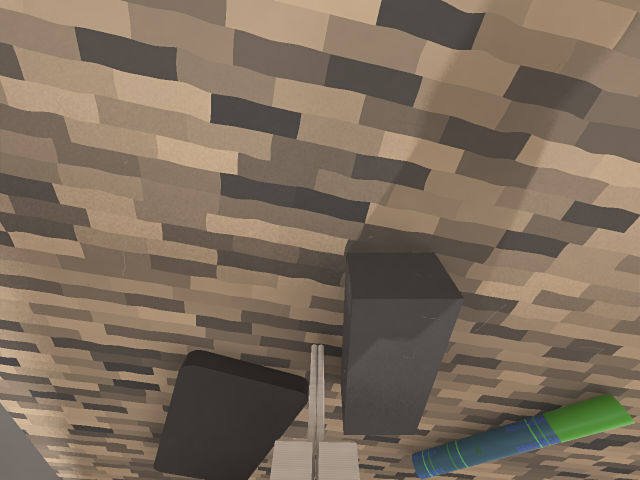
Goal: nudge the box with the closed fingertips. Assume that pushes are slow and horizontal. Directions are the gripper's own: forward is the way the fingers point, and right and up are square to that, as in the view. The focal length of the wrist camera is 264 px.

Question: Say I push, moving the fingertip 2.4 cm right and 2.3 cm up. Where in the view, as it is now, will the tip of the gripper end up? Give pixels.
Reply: (370, 323)

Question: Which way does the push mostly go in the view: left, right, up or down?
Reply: right

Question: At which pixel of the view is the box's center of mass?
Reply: (384, 353)

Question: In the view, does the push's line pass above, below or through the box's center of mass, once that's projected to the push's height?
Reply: Above it

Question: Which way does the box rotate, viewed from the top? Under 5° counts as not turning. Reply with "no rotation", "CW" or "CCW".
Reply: CW

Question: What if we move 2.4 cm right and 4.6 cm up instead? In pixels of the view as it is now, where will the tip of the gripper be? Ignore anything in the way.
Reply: (375, 285)
